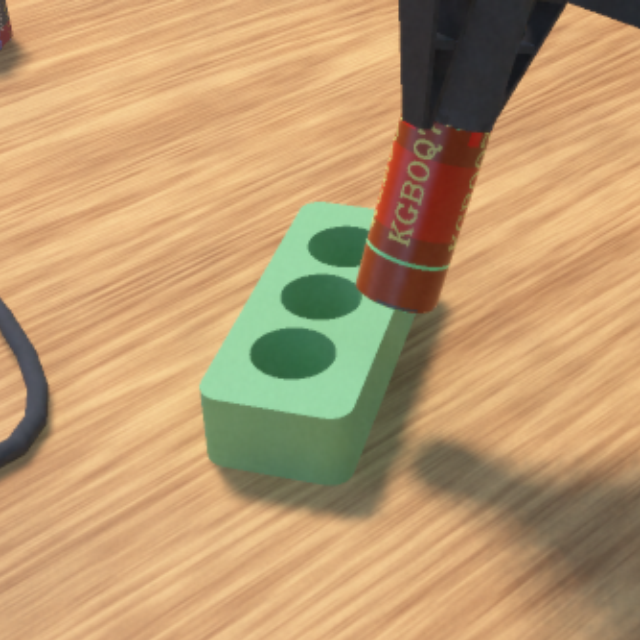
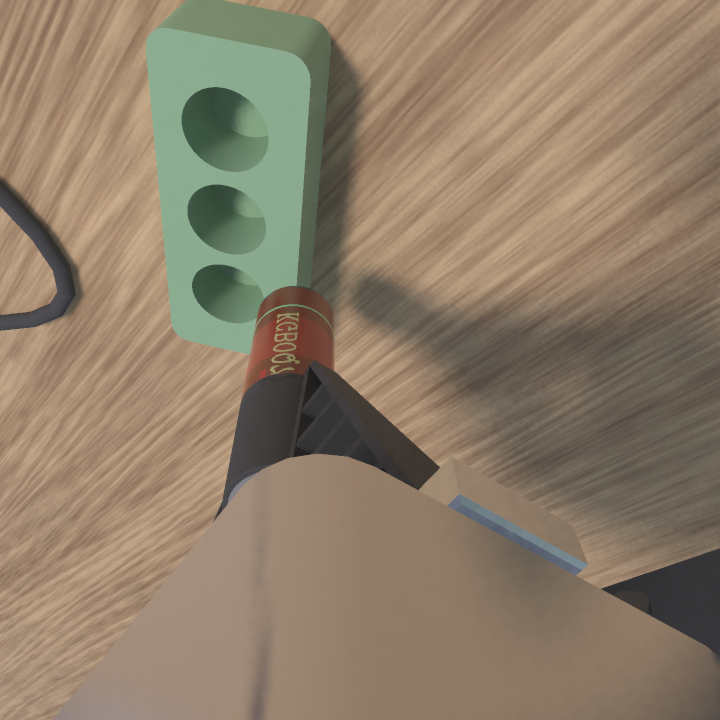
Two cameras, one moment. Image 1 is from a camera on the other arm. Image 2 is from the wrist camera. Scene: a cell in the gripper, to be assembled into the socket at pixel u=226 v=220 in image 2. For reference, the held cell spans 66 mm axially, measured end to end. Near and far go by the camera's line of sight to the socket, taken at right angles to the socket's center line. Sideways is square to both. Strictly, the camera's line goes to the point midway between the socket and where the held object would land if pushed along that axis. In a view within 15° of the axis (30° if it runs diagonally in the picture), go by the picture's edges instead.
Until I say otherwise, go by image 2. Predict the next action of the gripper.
Tilt the cell's tail end 6 degrees left and 17 degrees away from the camera, pivoting on its tip. Shift the cell 24.6 mm left and 7.1 mm towards the camera. Then push it straight in.
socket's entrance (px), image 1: (321, 296)
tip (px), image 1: (395, 295)
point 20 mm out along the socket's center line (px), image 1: (319, 218)
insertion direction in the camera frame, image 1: [-0.01, 0.68, 0.73]
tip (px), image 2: (295, 319)
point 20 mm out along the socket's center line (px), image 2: (197, 271)
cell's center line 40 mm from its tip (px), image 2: (286, 418)
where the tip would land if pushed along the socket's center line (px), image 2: (309, 286)
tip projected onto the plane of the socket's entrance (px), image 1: (394, 345)

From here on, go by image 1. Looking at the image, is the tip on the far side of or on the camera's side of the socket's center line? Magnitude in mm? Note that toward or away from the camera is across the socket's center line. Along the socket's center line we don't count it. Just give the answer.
camera's side, 19.3 mm

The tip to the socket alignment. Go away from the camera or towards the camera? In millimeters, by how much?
away, 19.3 mm

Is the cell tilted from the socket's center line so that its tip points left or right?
left
